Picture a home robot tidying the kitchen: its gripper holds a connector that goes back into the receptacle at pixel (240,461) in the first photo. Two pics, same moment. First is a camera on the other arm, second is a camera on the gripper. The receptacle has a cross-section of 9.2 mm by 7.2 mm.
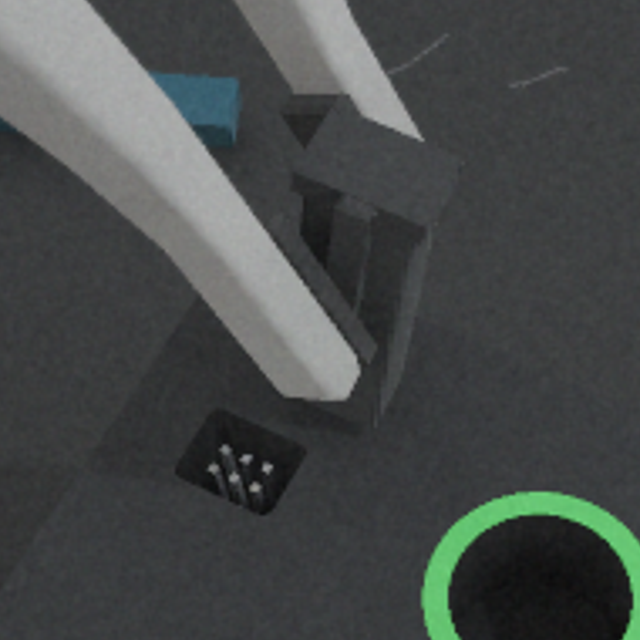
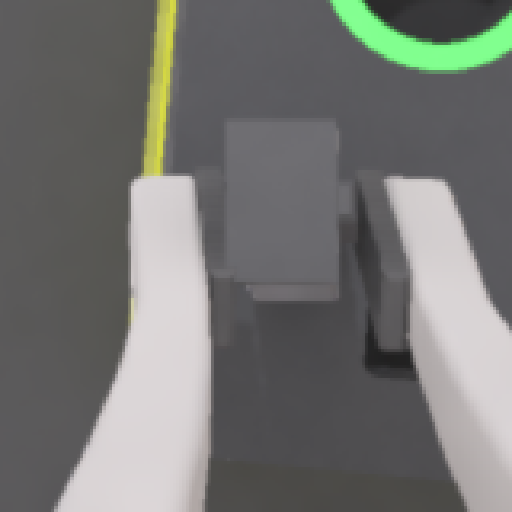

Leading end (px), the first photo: [342, 383]
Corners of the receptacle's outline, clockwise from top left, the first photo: [214, 405], [310, 448], [267, 518], [170, 474]
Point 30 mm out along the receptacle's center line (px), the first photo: [180, 247]
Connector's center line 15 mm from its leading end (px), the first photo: [361, 271]
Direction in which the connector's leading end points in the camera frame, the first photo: [-0.17, 0.47, 0.87]
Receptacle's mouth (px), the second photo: [415, 316]
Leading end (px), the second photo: [295, 242]
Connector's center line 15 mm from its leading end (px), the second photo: [288, 220]
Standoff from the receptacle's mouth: 1.5 mm
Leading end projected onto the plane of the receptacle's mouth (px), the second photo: [293, 241]
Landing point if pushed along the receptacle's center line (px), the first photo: [343, 392]

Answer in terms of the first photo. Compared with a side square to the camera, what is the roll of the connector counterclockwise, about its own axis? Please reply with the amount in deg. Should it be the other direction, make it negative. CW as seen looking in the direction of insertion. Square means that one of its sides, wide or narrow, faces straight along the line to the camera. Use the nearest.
-16

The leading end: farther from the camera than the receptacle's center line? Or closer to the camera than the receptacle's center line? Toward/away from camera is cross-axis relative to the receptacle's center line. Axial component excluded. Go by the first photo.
Farther

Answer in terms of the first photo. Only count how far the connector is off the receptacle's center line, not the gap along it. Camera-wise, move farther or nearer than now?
Nearer

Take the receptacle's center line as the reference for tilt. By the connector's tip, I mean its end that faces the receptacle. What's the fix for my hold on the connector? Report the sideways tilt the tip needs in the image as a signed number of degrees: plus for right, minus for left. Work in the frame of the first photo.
10°

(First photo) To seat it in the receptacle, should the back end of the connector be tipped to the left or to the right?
left

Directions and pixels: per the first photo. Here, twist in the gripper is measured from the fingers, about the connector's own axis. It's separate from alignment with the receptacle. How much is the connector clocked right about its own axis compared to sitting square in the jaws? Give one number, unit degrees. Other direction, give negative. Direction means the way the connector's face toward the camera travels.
0

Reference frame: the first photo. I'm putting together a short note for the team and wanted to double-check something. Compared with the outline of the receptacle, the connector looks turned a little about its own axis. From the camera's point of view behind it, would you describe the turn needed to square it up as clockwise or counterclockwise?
Clockwise

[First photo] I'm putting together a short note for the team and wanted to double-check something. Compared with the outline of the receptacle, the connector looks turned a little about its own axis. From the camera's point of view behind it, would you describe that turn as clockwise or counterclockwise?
Counterclockwise

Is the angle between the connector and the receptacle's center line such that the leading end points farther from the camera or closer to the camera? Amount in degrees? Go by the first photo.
2° closer
